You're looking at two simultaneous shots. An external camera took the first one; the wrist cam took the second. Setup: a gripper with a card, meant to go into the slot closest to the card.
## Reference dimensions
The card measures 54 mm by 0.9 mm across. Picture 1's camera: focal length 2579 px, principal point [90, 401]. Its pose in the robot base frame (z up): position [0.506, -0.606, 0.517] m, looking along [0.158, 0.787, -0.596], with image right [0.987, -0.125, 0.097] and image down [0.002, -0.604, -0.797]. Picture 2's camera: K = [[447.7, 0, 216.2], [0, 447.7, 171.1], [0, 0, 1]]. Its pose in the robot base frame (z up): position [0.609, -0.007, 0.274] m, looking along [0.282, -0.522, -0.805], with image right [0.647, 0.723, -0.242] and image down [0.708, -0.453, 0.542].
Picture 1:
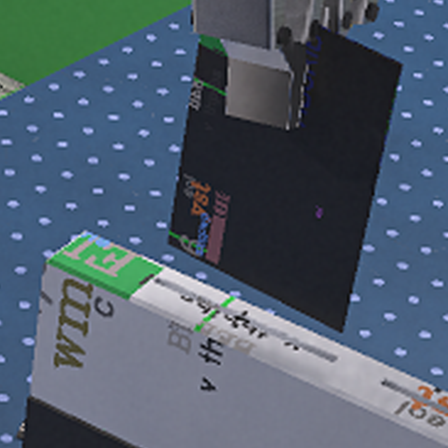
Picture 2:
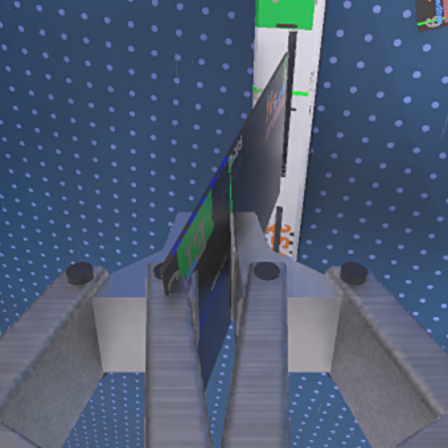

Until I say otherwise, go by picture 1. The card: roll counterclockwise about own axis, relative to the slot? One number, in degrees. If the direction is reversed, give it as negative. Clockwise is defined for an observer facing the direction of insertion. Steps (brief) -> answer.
Across its leading end, its midline runs from [172, 245] to [337, 330]
Matched to the slot, that would run from [172, 245] to [337, 330]
So it's rolled about 0°
Final answer: 0
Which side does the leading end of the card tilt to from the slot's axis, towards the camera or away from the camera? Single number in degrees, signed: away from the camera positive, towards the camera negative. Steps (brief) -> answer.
Leading end at [253, 287]
50 mm back along its center line: [282, 137]
If it were straight, that would be at [280, 123]
The difference has a component of 12.4 px towards the camera
At about 2.02 px/mm, that's 12.4 / 2.02 = 6.1 mm
Its back end leans asin(6.1 / 50) = 7° that way, so its leading end points away from the camera
Final answer: 7
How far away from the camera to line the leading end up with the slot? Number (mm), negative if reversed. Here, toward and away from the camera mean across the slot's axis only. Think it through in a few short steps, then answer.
Picture 1: leading end at [253, 287], slot at [243, 318]
Picture 2: leading end at [282, 129], slot at [286, 111]
Let g be the gap along the axis, d the offset away from picture 1's camera, and s the offset to the right in picture 1
s ≈ 1.3 mm
In picture 1 it looks 8.3 mm out along the axis: 0.83 g + 0.56 d = 8.3
In picture 2 it looks 6.0 mm out along the axis: 0.44 g - 0.52 d + 0.73 s = 6.0
Solving: g = 10.5 mm, d = -0.8 mm
Final answer: 0.8
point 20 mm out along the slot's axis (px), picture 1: [254, 255]
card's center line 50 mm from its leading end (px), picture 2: [236, 233]
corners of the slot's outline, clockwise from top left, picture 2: [288, 31], [297, 31], [285, 178], [278, 177]
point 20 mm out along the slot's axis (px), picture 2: [279, 139]
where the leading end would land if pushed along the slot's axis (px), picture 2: [286, 115]
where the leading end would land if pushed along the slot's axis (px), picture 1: [248, 320]
